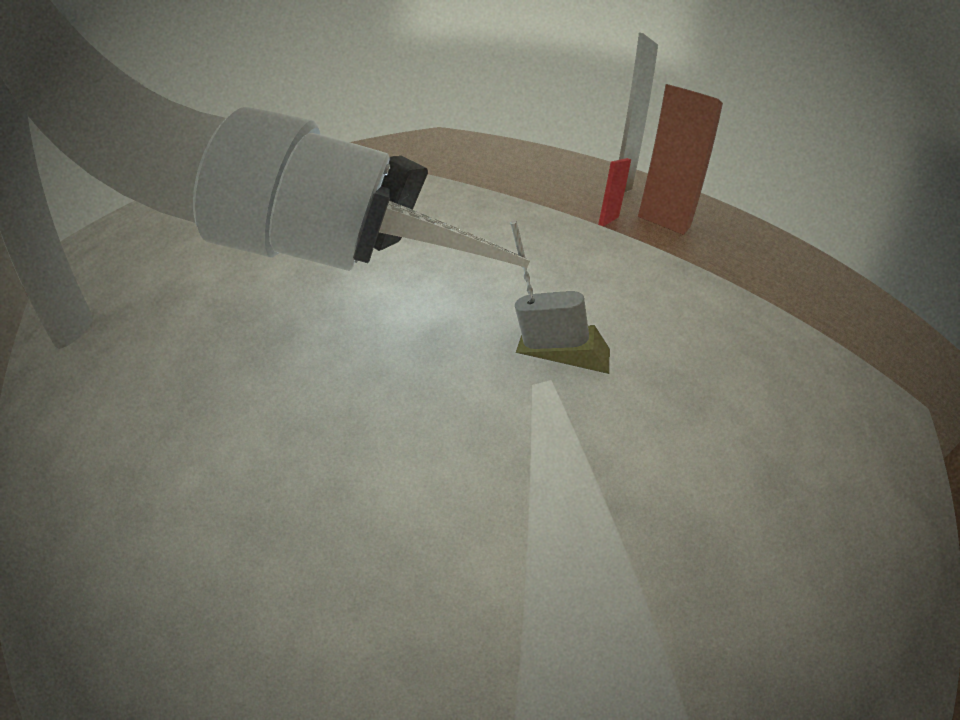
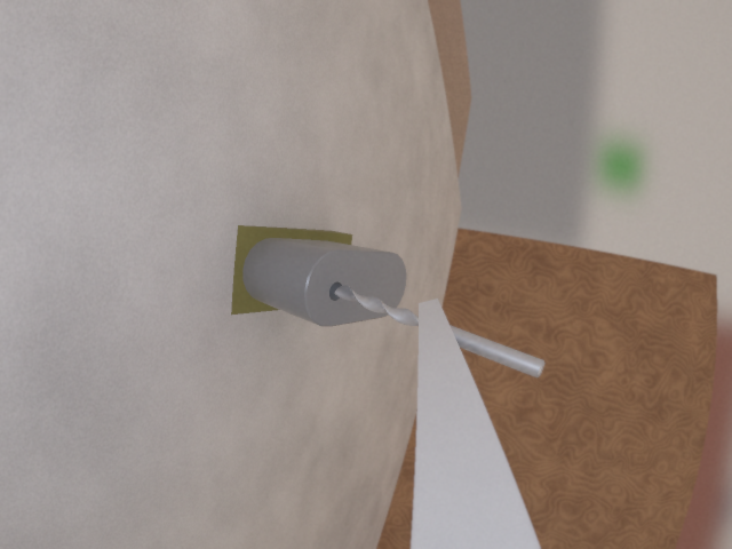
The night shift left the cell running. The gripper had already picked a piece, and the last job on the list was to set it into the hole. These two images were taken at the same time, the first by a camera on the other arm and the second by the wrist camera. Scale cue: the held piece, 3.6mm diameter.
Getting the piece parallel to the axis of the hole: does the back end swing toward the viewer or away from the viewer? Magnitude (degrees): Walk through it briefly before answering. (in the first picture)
Leading end at [532, 301]
50 mm back along its center line: [514, 225]
If it were straight, that would be at [513, 222]
The difference has a component of 2.7 px toward the viewer
At about 0.55 px/mm, that's 2.7 / 0.55 = 4.9 mm
Its back end leans asin(4.9 / 50) = 6° that way, so its leading end points away from the viewer
Answer: Away, 6°

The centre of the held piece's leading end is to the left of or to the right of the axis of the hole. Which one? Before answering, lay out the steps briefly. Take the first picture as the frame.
Leading end at [532, 301], hole at [530, 302]
Gap along the axis ≈ 0.2 mm
Pushed straight in, it lands at [532, 301]
Its miss has a component of 1.6 px to the right
Scale that way ≈ 1.68 px/mm
Offset = 1.6 / 1.68 = 1.0 mm
Answer: Right

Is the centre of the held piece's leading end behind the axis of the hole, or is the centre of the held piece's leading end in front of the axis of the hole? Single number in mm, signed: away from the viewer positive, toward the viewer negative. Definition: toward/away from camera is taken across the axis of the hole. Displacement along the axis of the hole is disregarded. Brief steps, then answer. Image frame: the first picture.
The first picture: leading end at [532, 301], hole at [530, 302]
The second picture: leading end at [339, 289], hole at [336, 291]
Let g be the gap along the axis, d the offset away from the first picture's camera, and s the offset to the right in the first picture
s ≈ 1.0 mm
In the first picture it looks 0.3 mm out along the axis: 0.87 g + 0.49 d = 0.3
In the second picture it looks -0.6 mm across the axis (down is positive): -0.87 d - 0.5 s = -0.6
Solving: g = 0.3 mm, d = 0.1 mm
Answer: 0.1
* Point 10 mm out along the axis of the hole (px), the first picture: [527, 287]
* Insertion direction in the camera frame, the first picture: [0.26, 0.77, 0.58]
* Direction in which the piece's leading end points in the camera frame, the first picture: [0.26, 0.71, 0.65]
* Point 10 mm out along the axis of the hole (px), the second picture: [366, 300]
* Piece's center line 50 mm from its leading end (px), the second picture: [531, 365]
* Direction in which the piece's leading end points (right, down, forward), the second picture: [-0.76, -0.27, 0.59]
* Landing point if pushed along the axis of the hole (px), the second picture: [338, 289]
